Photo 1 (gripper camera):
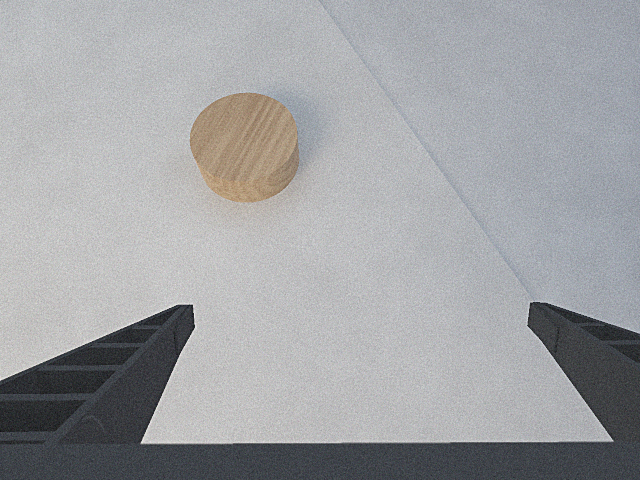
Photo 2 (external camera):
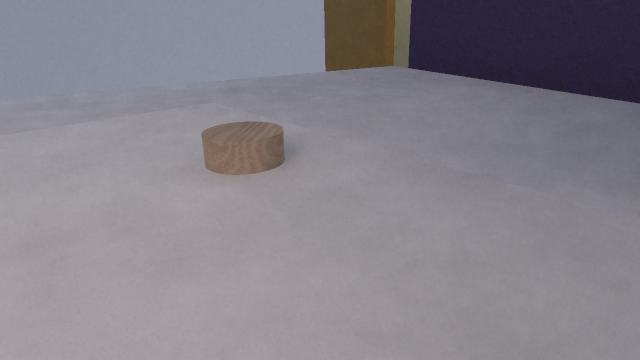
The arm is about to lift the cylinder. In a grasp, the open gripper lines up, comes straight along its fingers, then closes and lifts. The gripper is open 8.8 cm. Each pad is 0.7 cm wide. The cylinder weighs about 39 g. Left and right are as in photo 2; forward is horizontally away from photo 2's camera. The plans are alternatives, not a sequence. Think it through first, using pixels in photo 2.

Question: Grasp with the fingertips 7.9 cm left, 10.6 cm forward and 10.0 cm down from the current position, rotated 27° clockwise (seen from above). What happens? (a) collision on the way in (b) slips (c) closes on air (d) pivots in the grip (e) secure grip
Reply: Open fingertips: (191, 138) and (304, 143)
Their height above the table: 1.7 cm
Way in: clear.
The fingers overlap it by 1.2 cm from their tips.
Width at the pads: 5.8 cm
Once gripped, the pads press on it head-on.
Weight: about 39 g
Center of mass: (244, 146)
The pads can hold that.
Answer: e

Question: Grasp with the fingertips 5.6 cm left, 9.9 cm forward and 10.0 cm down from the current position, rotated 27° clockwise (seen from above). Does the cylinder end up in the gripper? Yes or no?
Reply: Open fingertips: (219, 140) and (337, 145)
Their height above the table: 1.7 cm
Way in: a finger hits the cylinder at (212, 135).
Answer: No

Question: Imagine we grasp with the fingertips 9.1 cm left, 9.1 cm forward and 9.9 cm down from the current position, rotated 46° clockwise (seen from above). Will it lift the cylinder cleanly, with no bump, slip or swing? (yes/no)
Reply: Open fingertips: (182, 138) and (276, 155)
Their height above the table: 1.8 cm
Way in: clear.
The fingers overlap it by 0.9 cm from their tips.
They meet a corner or a slope.
That's too steep for friction to hold.
Answer: no

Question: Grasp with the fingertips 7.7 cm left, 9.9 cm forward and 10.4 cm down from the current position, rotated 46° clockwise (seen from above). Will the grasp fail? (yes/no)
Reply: Open fingertips: (204, 141) and (299, 157)
Their height above the table: 1.3 cm
Way in: clear.
The fingers overlap it by 1.7 cm from their tips.
Width at the pads: 5.8 cm
Once gripped, the pads press on it about 10° from head-on.
Weight: about 39 g
Center of mass: (244, 146)
The pads can hold that.
Answer: no

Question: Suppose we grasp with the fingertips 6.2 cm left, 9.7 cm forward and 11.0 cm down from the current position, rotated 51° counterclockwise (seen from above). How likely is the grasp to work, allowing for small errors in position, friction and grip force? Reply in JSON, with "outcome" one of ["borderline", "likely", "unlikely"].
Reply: Open fingertips: (233, 176) and (298, 141)
Their height above the table: 0.7 cm
Way in: clear.
The fingers overlap it by 1.2 cm from their tips.
They meet a corner or a slope.
That's too steep for friction to hold.
Answer: {"outcome": "unlikely"}

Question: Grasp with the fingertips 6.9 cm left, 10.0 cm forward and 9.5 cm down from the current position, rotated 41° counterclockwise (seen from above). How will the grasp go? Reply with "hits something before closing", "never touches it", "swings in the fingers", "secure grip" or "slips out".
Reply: Open fingertips: (212, 151) and (297, 123)
Their height above the table: 2.2 cm
Way in: clear.
The fingers overlap it by 0.5 cm from their tips.
They meet a corner or a slope.
That's too steep for friction to hold.
Answer: slips out
